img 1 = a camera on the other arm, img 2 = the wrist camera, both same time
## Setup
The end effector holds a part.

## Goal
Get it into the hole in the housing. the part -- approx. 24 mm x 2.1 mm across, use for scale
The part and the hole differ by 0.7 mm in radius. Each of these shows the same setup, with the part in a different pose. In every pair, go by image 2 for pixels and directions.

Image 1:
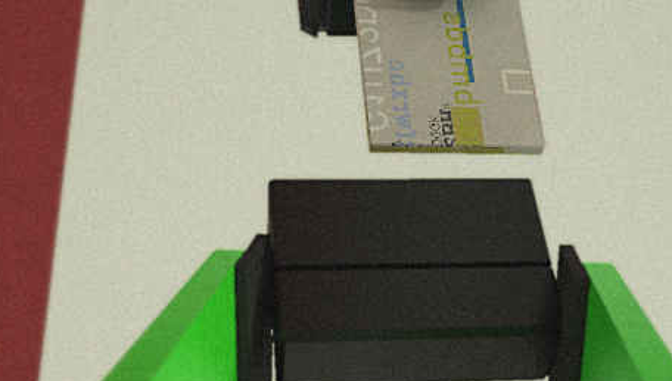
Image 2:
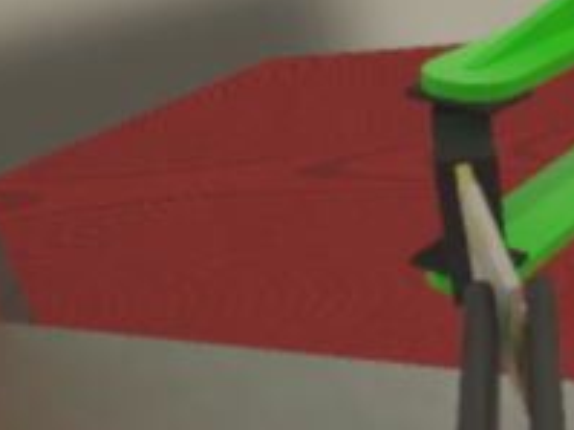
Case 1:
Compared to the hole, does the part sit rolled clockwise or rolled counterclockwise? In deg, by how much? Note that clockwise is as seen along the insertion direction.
Counterclockwise, 1.3°
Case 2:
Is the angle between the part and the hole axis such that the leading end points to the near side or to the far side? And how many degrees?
Far side, 0.1°
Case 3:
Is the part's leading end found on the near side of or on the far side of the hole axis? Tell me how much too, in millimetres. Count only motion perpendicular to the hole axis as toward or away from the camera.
Near side, 9 mm
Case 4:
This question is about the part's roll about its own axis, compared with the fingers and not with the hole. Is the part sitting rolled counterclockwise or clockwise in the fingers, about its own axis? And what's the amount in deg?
Counterclockwise, 1.3°

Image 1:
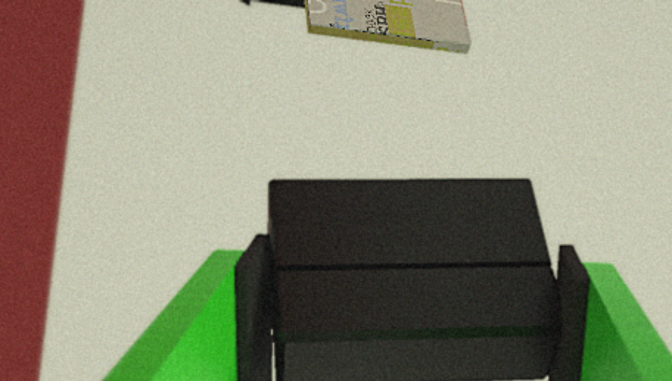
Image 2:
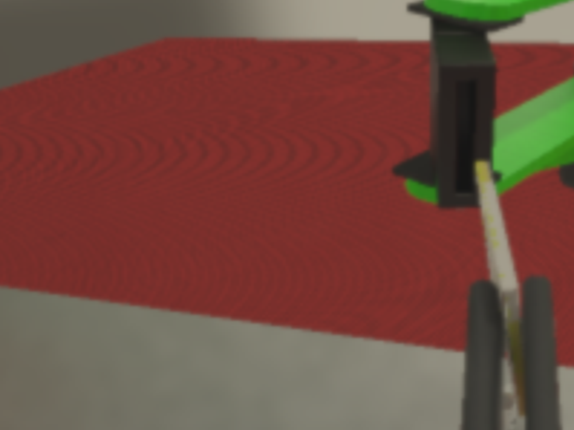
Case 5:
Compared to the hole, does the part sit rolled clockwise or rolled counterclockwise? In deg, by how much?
Counterclockwise, 7.9°
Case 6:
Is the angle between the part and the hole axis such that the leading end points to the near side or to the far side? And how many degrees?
0.0°
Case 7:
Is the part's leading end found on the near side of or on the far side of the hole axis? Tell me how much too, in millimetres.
Near side, 2 mm
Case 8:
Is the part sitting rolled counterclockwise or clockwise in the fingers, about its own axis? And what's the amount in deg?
Counterclockwise, 0.6°
